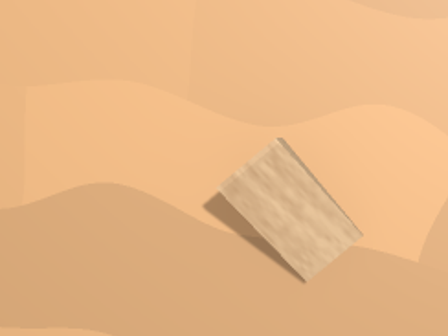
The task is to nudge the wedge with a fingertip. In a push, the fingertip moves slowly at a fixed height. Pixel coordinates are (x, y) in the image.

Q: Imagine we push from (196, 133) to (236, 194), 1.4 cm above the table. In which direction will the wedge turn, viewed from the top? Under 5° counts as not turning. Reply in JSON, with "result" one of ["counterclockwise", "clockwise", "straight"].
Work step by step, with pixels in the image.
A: In the image, it goes mostly down.
The center of mass is at (283, 199).
The push's line passes left of the center of mass.
Pushing down, left of the center of mass, turns it counterclockwise.
Answer: {"result": "counterclockwise"}
